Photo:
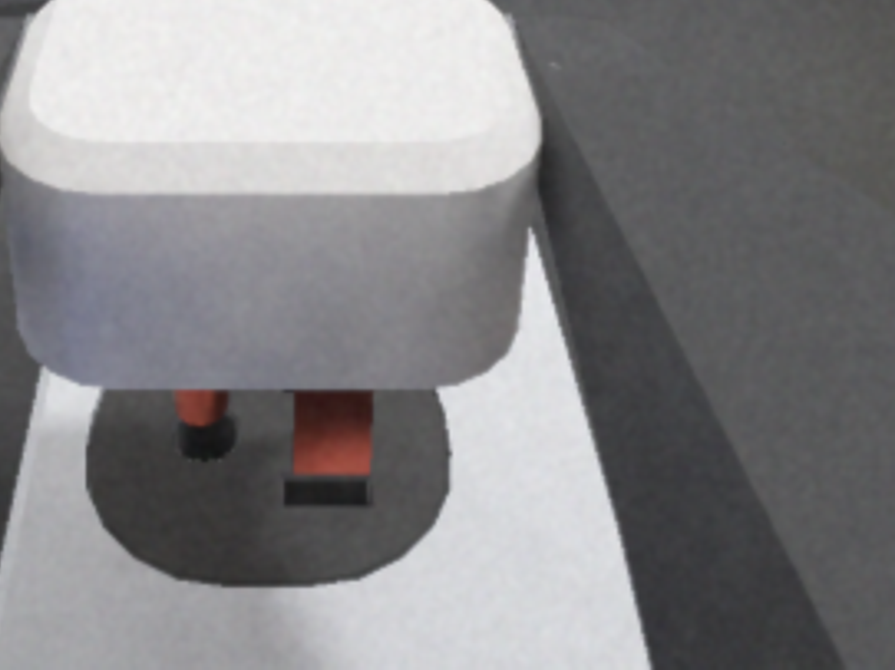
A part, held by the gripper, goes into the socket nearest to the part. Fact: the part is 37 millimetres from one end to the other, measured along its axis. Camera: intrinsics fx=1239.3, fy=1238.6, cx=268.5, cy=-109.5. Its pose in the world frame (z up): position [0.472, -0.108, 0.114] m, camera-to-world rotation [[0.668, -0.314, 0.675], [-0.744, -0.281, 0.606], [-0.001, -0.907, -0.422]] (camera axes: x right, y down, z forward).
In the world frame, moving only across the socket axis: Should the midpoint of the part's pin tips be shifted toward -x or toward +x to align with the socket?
+x
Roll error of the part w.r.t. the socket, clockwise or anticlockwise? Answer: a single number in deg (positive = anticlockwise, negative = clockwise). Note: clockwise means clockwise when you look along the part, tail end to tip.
0
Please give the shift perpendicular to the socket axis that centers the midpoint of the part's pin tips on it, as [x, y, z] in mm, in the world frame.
[3.8, 3.5, 0.0]
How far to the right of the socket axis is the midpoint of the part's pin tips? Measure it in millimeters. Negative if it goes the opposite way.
0.0
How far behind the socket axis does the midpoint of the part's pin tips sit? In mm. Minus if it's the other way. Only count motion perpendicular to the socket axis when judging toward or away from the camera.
-5.1
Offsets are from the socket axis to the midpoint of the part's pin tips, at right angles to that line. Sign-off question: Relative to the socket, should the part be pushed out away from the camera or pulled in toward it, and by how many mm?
Out away from the camera, 5.1 mm
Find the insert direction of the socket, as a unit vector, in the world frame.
[0.00, 0.00, -1.00]
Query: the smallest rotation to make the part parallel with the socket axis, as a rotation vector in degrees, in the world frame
[0, 0, 0]
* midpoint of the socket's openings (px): [268, 431]
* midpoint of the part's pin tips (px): [268, 407]
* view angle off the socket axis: 41°
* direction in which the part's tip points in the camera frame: [0.00, 0.91, 0.42]
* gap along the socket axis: 8.7 mm
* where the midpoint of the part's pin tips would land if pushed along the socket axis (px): [269, 478]
